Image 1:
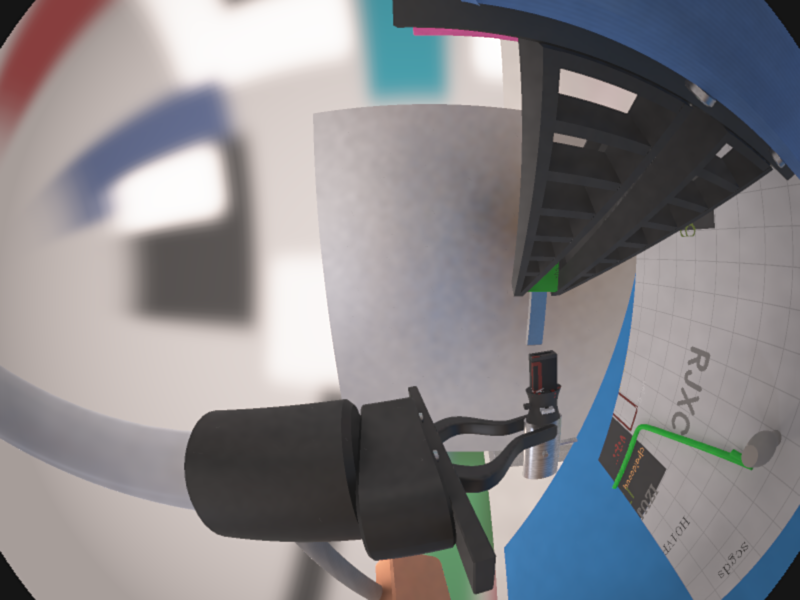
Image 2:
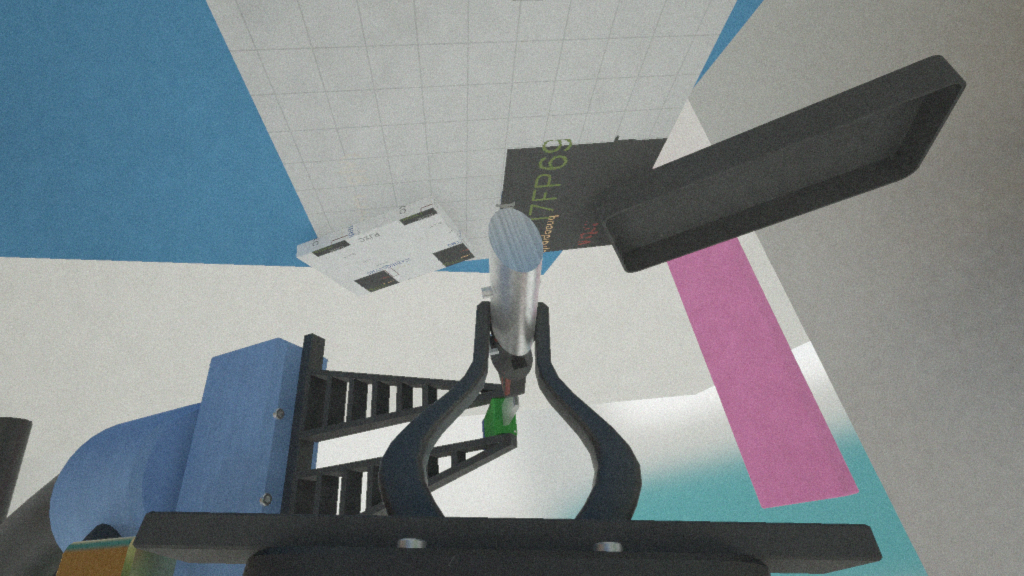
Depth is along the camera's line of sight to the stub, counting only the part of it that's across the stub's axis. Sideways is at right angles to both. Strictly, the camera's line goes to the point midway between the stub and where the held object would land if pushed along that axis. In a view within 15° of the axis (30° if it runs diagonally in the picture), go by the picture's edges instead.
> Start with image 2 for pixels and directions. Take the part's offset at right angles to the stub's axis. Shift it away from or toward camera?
Toward
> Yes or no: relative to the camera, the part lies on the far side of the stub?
Yes
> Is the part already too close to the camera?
No
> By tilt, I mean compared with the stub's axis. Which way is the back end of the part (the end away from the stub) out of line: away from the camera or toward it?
Away from the camera
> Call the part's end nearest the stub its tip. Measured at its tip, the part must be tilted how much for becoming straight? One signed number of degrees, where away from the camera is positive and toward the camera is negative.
+3°
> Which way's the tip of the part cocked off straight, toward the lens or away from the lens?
Toward
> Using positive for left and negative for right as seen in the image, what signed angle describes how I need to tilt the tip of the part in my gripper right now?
10°
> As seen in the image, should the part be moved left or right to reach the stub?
Right
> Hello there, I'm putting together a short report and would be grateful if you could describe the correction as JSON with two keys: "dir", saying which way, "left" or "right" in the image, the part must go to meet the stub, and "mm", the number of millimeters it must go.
{"dir": "right", "mm": 4}
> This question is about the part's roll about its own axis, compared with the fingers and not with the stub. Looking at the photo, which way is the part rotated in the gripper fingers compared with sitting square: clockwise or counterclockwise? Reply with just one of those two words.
counterclockwise
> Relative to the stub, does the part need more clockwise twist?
Yes.
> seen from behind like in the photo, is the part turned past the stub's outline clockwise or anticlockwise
anticlockwise
